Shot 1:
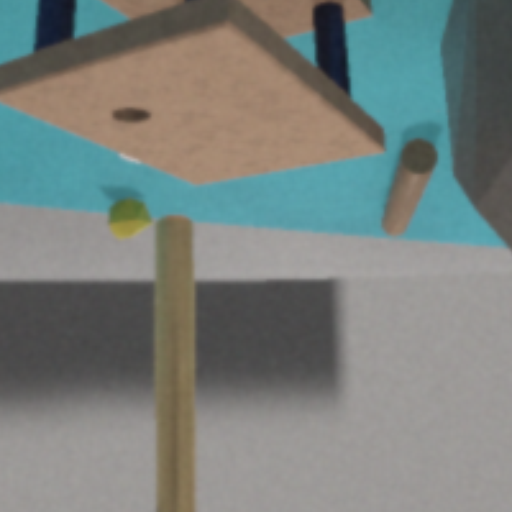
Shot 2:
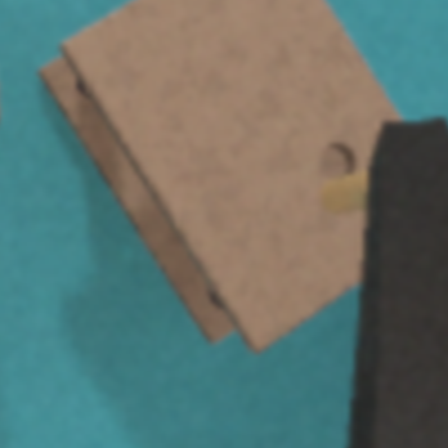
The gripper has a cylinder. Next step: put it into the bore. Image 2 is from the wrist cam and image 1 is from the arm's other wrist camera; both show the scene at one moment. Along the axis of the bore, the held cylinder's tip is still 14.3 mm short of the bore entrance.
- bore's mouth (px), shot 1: (130, 115)
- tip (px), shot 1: (174, 218)
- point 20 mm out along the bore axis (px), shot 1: (127, 274)
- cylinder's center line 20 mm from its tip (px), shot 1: (175, 397)
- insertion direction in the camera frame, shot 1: [-0.01, -0.96, 0.28]
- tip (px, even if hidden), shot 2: (335, 196)
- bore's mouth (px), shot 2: (338, 163)
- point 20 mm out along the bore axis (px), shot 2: (396, 148)
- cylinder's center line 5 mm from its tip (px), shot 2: (350, 193)
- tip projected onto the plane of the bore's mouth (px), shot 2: (298, 202)
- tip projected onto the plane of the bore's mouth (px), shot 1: (174, 100)
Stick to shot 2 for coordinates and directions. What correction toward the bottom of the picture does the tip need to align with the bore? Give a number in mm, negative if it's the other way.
-4.0
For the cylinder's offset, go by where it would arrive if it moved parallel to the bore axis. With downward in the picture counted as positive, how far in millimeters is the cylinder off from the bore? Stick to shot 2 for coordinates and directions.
+4.0 mm
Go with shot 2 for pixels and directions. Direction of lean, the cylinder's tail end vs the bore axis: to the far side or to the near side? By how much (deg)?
near side, 0.1°
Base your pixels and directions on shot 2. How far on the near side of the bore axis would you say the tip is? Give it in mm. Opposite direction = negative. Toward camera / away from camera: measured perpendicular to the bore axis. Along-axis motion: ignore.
+6.4
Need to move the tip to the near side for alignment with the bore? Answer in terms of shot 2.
no
